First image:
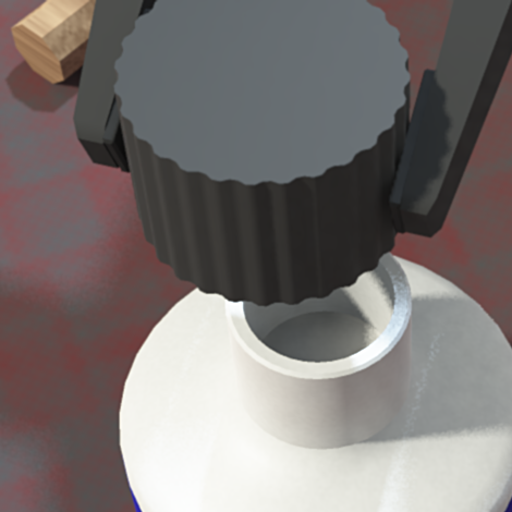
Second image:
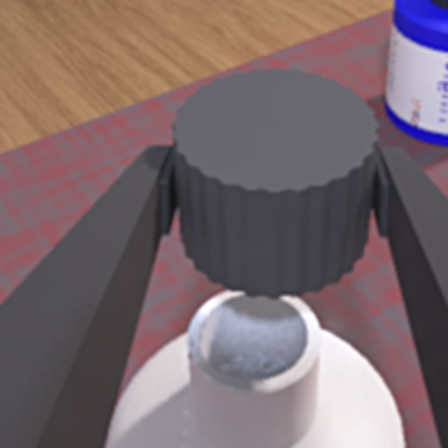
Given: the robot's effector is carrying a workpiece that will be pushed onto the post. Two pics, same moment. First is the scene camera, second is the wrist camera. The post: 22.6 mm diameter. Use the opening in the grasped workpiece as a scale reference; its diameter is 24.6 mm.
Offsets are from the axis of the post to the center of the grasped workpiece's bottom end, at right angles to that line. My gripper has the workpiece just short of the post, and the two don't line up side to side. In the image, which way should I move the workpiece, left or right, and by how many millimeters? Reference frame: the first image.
Right, 4 mm
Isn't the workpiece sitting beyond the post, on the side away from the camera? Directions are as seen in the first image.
No
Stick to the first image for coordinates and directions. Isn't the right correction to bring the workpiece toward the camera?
No
